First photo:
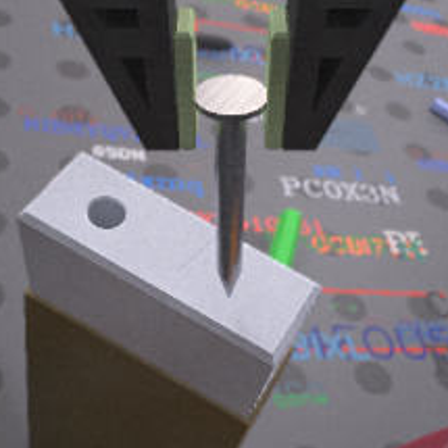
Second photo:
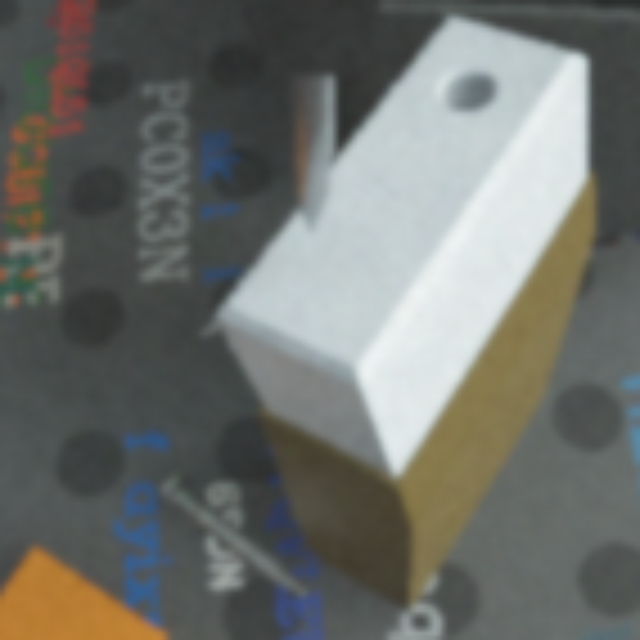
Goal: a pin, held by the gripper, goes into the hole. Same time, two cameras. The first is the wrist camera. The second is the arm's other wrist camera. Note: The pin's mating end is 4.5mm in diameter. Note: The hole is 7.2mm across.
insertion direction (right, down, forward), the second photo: [0.21, 0.48, 0.85]
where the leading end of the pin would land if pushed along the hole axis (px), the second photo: (316, 242)
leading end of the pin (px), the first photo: (228, 296)
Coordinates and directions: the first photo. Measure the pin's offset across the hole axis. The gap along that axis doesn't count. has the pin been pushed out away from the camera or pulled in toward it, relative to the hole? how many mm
pulled in toward the camera, 16 mm
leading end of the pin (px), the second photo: (311, 230)
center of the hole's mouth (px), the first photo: (106, 212)
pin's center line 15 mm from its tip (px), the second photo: (311, 129)
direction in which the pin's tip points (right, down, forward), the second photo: [0.00, 0.60, 0.80]
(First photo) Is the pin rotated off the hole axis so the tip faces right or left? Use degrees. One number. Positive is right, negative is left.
+10
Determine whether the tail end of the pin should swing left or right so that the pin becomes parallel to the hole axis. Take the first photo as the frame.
right
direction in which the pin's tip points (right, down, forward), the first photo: [0.00, 0.60, 0.80]
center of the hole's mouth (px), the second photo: (466, 90)
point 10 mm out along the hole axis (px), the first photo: (106, 174)
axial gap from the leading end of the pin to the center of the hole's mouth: 2 mm
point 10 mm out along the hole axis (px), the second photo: (458, 33)
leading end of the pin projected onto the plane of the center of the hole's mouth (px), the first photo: (226, 303)
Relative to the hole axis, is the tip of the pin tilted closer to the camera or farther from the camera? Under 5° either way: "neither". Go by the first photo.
closer
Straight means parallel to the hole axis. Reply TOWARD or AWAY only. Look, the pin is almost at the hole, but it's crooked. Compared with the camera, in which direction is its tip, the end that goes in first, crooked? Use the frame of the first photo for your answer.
TOWARD
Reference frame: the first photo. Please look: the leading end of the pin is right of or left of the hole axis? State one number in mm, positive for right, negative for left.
+24
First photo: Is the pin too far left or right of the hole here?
right
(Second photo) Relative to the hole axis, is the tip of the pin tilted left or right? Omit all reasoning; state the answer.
left
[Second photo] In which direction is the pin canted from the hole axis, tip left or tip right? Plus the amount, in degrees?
13° left
